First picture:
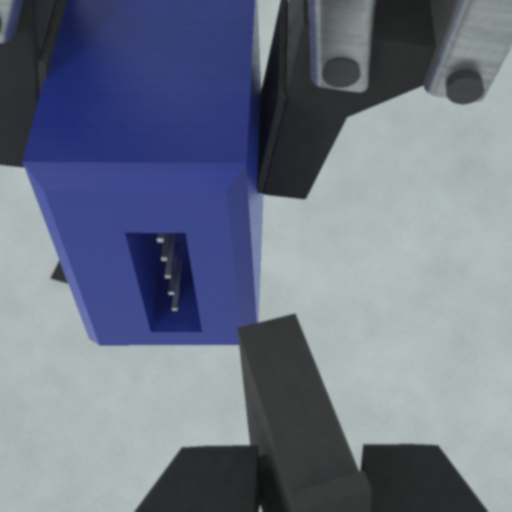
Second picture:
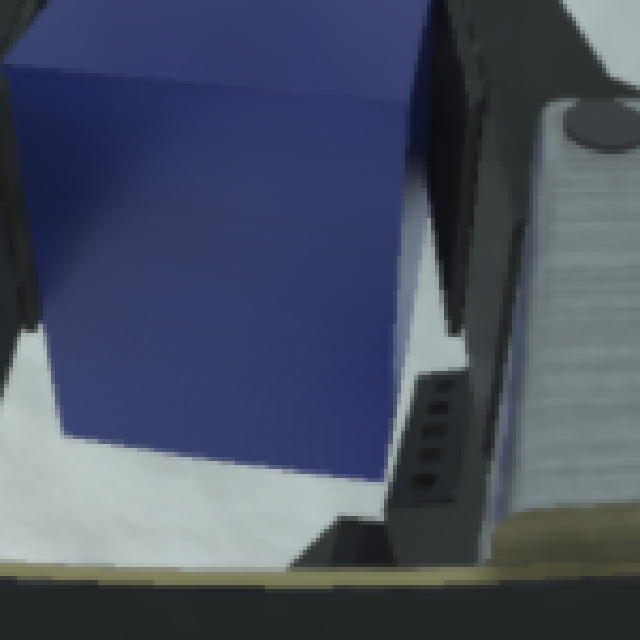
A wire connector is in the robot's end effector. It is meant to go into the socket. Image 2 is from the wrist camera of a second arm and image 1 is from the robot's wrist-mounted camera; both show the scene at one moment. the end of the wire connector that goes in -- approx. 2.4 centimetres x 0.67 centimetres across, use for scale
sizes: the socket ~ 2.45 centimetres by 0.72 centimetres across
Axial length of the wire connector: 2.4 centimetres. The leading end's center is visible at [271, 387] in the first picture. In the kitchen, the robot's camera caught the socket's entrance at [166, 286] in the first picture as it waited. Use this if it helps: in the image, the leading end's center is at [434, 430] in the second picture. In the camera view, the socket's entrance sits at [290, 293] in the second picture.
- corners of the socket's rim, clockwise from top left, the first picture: [124, 232], [185, 232], [202, 332], [150, 332]
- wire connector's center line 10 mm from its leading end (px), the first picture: [295, 457]
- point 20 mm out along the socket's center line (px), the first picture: [149, 436]
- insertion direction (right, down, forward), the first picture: [-0.02, -0.77, 0.63]
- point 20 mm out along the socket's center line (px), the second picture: [291, 444]
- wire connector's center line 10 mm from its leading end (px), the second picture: [454, 513]
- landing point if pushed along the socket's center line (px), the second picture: [445, 317]
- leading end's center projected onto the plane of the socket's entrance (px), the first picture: [274, 282]

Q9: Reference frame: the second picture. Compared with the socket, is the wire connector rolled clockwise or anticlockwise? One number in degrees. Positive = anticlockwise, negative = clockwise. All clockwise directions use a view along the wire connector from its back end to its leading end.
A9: 0

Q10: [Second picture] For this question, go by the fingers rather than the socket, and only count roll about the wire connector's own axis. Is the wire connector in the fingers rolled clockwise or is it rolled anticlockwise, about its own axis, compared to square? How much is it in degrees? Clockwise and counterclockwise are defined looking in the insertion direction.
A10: anticlockwise, 2°

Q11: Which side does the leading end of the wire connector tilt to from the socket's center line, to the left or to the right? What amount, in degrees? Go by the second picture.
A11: left, 15°

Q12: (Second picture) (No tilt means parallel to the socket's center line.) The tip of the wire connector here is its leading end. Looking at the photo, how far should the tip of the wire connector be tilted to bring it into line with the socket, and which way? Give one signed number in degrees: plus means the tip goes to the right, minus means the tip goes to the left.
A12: 15°

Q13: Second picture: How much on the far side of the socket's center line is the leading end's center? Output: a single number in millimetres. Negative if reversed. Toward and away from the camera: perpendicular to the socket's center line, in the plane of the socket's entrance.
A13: -2

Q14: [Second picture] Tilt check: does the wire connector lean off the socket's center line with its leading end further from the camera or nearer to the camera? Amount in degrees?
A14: further, 16°

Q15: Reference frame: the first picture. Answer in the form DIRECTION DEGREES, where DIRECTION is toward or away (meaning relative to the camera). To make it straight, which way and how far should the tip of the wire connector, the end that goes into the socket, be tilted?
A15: toward 16
